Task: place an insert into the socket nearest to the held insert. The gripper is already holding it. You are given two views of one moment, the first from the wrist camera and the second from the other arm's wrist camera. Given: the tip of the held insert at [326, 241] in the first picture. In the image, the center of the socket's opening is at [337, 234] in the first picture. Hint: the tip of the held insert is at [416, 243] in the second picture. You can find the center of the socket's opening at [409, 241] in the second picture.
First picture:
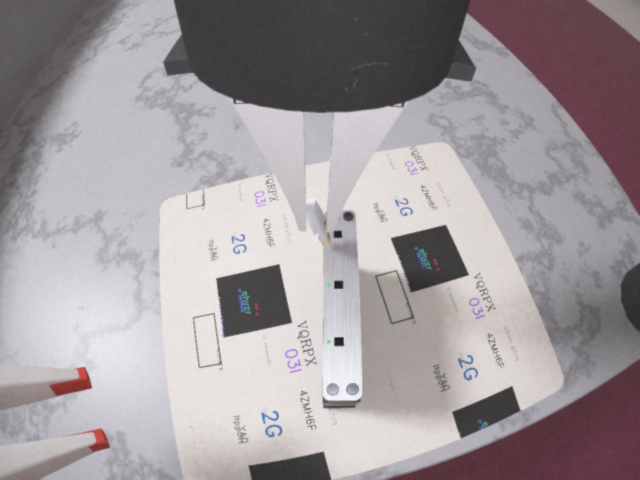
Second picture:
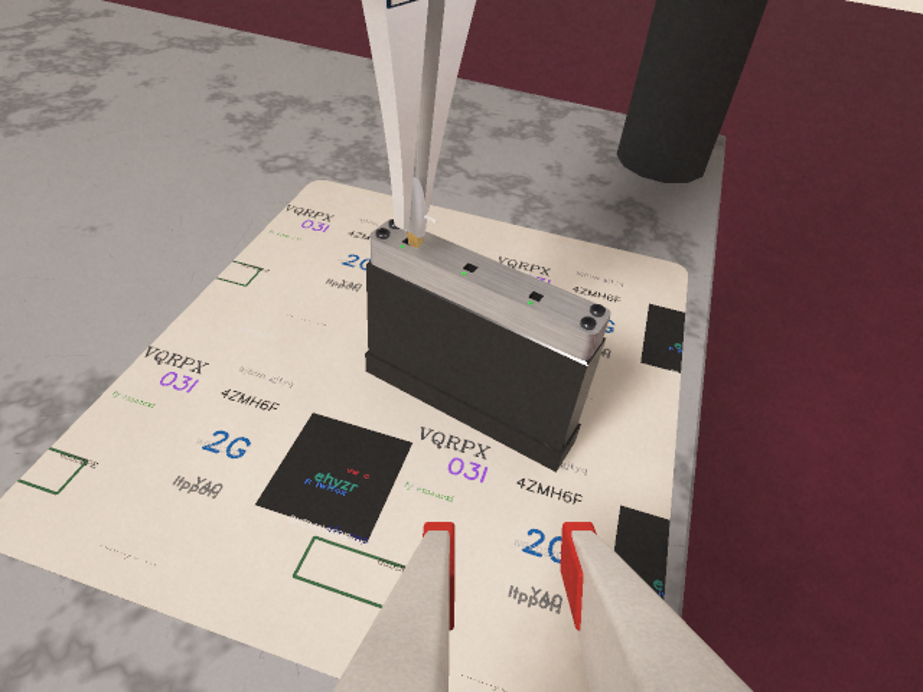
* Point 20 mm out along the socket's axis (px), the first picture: [338, 215]
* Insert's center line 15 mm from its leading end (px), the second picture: [413, 218]
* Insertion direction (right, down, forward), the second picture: [-0.08, 0.72, 0.69]
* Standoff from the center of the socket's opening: 6 mm
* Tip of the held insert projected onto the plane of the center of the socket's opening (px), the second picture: [415, 254]
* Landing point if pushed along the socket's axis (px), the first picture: [326, 246]
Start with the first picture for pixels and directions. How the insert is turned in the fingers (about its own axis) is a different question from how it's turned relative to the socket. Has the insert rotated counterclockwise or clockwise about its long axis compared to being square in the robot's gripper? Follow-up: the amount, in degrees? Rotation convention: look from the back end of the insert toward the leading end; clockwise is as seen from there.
Unclear from this view: probably between 9 degrees clockwise and 24 degrees counterclockwise. I'd look again from closer, or from another side.
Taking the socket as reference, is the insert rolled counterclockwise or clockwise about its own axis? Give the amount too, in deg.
Hard to tell from this view: somewhere between 8 degrees clockwise and 25 degrees counterclockwise. I'd look again from closer, or from another side.
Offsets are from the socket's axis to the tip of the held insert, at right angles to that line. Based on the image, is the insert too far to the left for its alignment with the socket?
Yes
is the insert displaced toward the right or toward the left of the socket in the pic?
toward the left
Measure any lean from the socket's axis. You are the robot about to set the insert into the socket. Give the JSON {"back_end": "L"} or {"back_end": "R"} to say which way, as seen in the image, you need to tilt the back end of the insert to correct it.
{"back_end": "R"}
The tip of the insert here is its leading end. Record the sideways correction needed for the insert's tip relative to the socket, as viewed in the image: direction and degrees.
Left, 12°
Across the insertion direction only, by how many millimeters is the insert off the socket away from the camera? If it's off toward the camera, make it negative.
-8 mm
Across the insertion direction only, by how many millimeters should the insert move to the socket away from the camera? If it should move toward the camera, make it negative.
+8 mm
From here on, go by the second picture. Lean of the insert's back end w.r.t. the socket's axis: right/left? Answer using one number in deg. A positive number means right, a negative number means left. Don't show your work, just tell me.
-7
